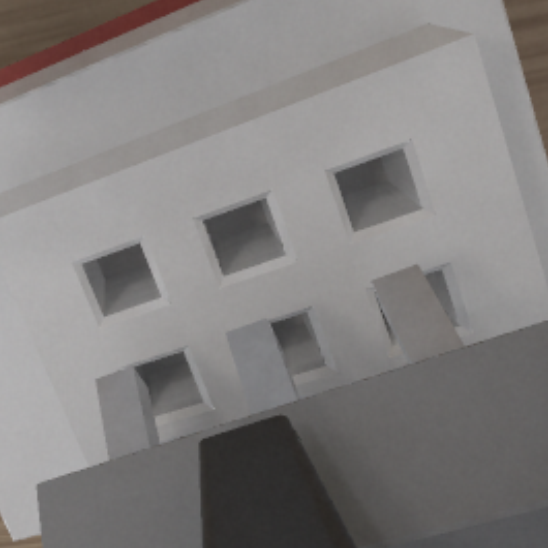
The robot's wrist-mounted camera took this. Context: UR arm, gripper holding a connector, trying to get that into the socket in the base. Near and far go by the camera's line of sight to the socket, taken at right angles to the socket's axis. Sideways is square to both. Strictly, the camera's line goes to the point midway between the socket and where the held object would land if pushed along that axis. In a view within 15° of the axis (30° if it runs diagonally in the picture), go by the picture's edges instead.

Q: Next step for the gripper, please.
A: Tilt the connector's back end 27° towards the camera, pivoting on its leading end. Roll it 4° clockwise, as seen from its back end. Move the connector 2.1 mm right and 4.7 mm towards the camera. Then push it straight in.

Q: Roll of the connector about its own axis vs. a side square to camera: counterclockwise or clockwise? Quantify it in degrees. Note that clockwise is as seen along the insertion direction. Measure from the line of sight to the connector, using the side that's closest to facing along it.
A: 5° counterclockwise

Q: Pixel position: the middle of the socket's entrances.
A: (266, 296)

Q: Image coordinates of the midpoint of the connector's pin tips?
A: (272, 375)

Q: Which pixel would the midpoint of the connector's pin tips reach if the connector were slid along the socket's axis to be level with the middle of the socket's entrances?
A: (262, 346)
